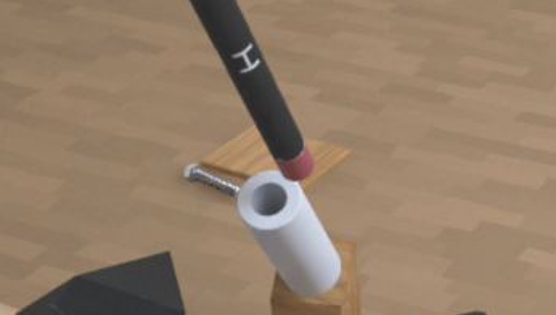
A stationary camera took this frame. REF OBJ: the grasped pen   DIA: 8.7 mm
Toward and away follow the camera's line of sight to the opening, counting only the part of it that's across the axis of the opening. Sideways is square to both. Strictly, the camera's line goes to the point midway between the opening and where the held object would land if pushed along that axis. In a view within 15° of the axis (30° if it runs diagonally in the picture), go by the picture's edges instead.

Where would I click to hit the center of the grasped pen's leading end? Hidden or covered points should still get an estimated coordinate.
(298, 168)
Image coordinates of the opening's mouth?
(268, 199)
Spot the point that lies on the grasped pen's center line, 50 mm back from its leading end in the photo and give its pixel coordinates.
(237, 47)
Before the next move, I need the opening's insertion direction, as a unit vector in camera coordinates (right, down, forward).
[0.01, 0.39, 0.92]
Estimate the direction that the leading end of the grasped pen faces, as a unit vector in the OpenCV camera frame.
[0.07, 0.50, 0.86]
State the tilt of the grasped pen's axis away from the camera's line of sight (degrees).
37°
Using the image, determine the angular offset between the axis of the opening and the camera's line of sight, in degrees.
28°
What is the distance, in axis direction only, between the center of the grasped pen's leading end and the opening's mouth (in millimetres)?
9.8 mm
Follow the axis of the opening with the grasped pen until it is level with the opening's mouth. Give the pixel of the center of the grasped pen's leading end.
(307, 185)
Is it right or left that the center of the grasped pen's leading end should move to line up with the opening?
left
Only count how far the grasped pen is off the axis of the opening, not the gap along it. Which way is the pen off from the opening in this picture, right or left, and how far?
Right, 10.3 mm
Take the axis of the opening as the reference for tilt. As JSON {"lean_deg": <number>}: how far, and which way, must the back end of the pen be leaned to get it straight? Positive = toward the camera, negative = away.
{"lean_deg": 8}
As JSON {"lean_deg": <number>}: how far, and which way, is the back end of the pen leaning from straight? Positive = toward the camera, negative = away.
{"lean_deg": -8}
